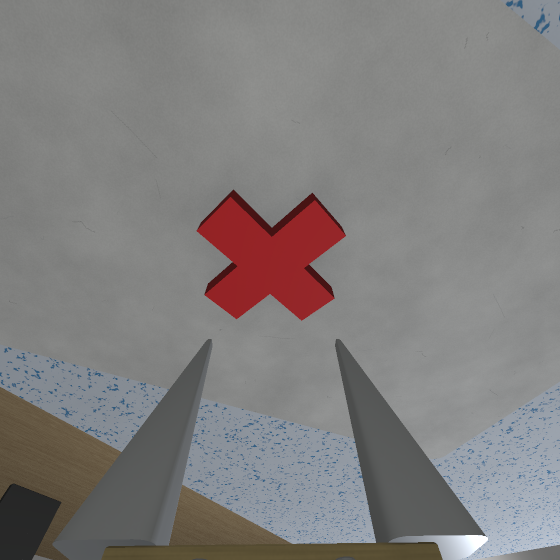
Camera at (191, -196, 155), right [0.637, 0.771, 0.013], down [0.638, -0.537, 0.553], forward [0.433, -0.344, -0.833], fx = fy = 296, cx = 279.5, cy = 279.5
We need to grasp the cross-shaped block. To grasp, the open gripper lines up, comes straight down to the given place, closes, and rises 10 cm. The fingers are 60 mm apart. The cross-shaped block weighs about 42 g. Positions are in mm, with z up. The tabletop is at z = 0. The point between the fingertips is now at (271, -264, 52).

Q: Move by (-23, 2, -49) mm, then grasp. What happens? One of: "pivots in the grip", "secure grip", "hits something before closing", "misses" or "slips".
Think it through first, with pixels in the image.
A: Open fingertips: (200, 257) and (302, 258)
Their height above the table: 3 mm
Way in: a finger hits the cross-shaped block at (306, 262).
Answer: hits something before closing

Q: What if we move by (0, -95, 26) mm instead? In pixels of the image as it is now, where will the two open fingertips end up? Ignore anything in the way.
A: (77, 463) and (193, 462)

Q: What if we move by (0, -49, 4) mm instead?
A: (146, 391) and (260, 390)

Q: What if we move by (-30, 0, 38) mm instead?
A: (125, 374) and (304, 374)

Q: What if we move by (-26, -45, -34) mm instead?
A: (137, 312) and (239, 313)
